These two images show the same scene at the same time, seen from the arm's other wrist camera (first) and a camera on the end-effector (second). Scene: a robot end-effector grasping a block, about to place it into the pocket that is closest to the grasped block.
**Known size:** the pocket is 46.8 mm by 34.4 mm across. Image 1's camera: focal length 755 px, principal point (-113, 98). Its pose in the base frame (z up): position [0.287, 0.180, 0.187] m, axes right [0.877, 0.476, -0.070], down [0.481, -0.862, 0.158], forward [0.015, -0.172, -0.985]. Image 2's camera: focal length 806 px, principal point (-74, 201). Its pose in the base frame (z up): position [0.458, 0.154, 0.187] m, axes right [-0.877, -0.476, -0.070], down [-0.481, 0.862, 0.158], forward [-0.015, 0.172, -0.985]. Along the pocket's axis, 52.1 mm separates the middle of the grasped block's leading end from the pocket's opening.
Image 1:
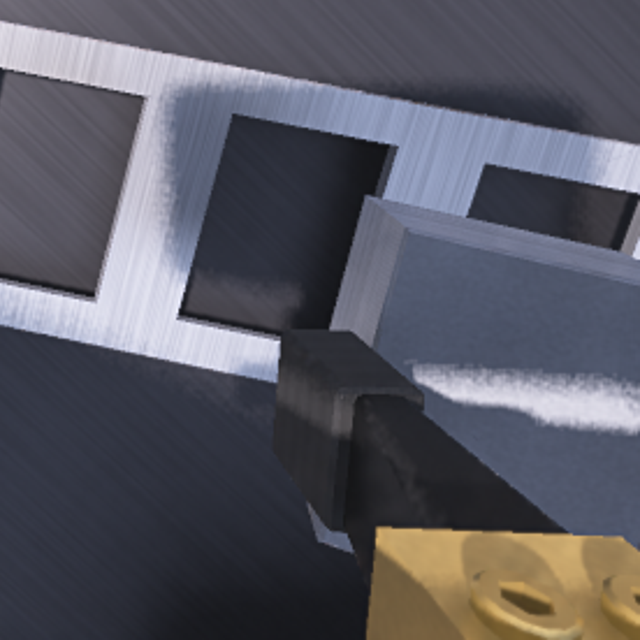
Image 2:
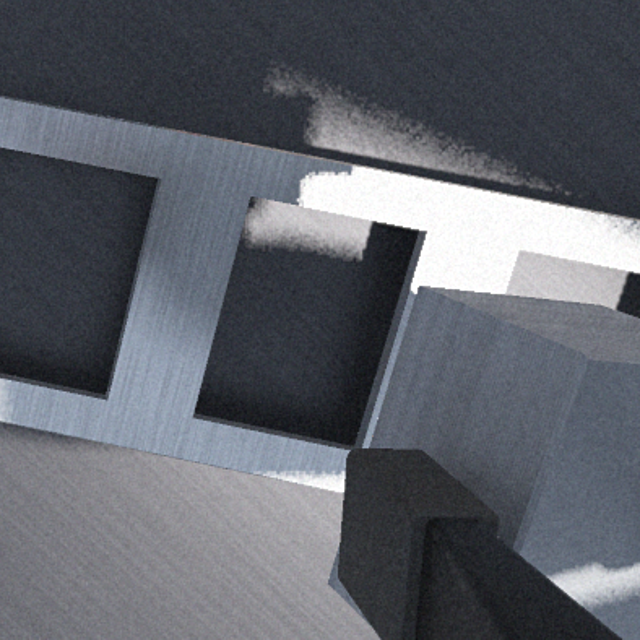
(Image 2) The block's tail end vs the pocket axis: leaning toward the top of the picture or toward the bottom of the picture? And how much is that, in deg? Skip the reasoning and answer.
5 deg down

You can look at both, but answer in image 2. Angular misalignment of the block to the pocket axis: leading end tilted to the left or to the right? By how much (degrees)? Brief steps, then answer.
Leading end at (460, 442)
20 mm back along its center line: (612, 535)
If it were straight, that would be at (565, 524)
The difference has a component of 55.2 px to the right
At about 9.5 px/mm, that's 55.2 / 9.5 = 5.8 mm
Its tail end leans asin(5.8 / 20) = 17° that way, so its leading end points to the left
Answer: 17 deg left

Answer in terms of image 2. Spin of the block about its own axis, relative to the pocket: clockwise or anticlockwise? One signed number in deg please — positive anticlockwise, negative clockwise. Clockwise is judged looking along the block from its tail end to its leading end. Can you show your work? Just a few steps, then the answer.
Across its leading end, its midline runs from (415, 577) to (508, 297)
Matched to the pocket, that would run from (413, 577) to (511, 297)
So it's rolled about 1° anticlockwise
Answer: 1

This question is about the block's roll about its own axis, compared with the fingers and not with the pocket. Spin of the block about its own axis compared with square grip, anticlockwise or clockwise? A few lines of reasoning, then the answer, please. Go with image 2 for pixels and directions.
Across its leading end, its midline runs from (415, 577) to (508, 297)
Square in the fingers, that would run from (439, 574) to (483, 297)
So it's rolled about 11° clockwise
Answer: Clockwise

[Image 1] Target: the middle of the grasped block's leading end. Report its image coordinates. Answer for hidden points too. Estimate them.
(444, 361)

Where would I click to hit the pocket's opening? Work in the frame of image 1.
(284, 235)

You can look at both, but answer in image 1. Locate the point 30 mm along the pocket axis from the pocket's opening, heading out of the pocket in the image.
(361, 293)

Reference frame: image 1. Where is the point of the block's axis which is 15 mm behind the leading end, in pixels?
(484, 408)

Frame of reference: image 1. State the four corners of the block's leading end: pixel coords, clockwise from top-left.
(367, 198), (613, 253), (524, 531), (298, 455)

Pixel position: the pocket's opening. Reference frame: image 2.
(306, 327)

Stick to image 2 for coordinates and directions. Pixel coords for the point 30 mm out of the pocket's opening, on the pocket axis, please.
(379, 384)

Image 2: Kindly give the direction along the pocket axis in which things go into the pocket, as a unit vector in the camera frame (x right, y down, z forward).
[0.07, -0.16, 0.98]

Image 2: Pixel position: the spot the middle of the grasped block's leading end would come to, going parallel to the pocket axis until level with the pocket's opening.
(307, 323)

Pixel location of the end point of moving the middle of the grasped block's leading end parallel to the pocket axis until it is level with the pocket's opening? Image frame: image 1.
(283, 238)
